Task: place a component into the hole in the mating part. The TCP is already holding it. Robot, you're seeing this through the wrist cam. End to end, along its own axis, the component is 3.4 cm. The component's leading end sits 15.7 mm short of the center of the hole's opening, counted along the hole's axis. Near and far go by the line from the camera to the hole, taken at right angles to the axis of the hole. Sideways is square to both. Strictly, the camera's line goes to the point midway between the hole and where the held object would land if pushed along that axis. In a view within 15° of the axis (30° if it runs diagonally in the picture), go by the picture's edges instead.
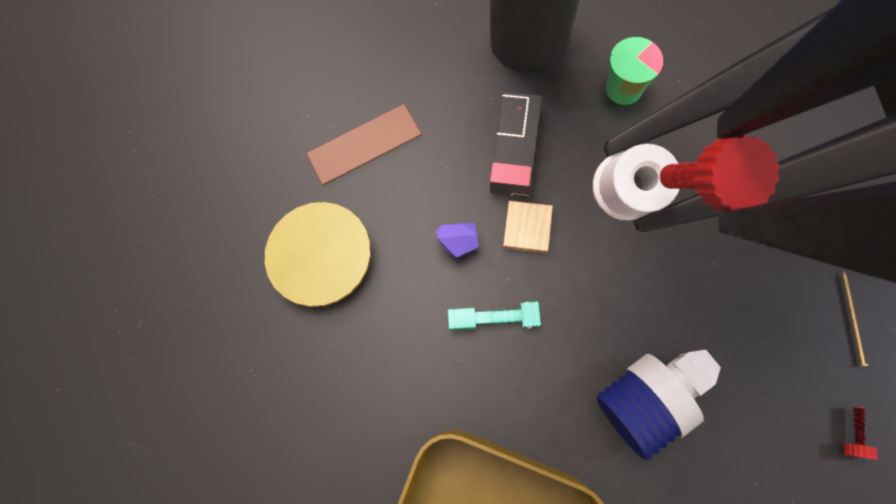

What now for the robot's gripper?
Swing the component's tail end 10° up in the image and 8° toward the camera, pivoting on its tip. Shift the component 0.002 m up in the image and 0.001 m toward the camera. Then slide it straight in.
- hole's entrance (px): (647, 177)
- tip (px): (670, 176)
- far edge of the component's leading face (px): (681, 172)
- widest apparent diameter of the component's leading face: 25 px
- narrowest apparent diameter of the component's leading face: 22 px
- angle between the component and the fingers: 12°
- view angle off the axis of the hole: 20°
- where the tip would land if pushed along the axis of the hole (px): (652, 182)
